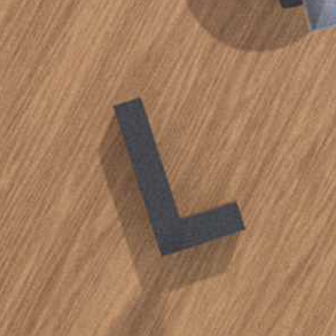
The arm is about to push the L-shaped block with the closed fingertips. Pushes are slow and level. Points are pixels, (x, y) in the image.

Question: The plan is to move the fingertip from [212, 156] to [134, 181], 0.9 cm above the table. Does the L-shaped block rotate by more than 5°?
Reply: Yes.
